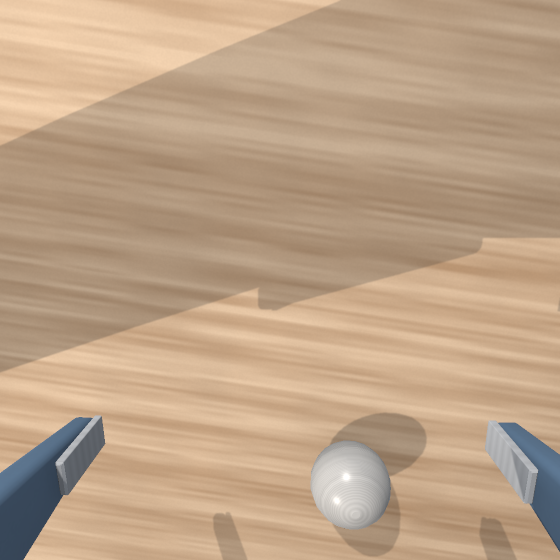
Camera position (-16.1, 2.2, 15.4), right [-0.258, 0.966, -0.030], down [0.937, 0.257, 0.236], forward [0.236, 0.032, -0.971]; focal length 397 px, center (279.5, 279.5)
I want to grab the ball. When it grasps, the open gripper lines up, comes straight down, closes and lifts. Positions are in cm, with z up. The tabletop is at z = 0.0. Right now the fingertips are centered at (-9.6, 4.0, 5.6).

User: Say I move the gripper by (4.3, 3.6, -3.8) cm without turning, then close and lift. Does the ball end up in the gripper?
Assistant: Yes

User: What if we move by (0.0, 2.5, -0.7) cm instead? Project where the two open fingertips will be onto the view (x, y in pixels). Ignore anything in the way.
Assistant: (195, 434) and (554, 439)

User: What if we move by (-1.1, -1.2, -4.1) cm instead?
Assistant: (128, 332) and (413, 333)
